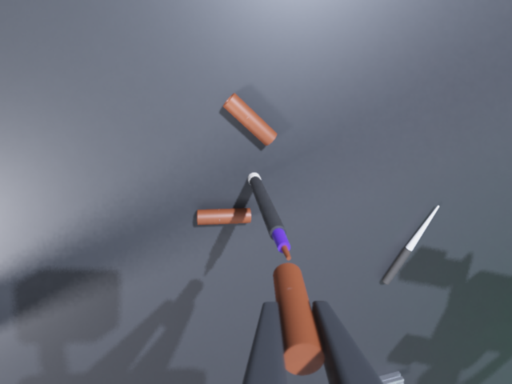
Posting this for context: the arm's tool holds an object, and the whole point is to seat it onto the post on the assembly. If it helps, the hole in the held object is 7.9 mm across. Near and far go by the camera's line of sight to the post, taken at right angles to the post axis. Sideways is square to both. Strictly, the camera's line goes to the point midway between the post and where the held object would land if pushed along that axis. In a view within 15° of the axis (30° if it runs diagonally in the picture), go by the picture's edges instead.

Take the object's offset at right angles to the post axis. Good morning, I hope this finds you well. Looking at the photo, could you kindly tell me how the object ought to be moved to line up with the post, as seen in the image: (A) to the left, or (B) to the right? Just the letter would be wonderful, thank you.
B

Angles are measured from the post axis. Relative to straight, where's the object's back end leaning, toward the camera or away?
It's leaning toward the camera.

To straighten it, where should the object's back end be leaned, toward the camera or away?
It should be leaned away from the camera.

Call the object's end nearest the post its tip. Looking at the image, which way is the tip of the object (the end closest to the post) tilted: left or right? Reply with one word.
right

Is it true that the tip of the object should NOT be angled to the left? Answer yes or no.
no

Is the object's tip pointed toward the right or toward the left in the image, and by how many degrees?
Toward the right, 6.2°
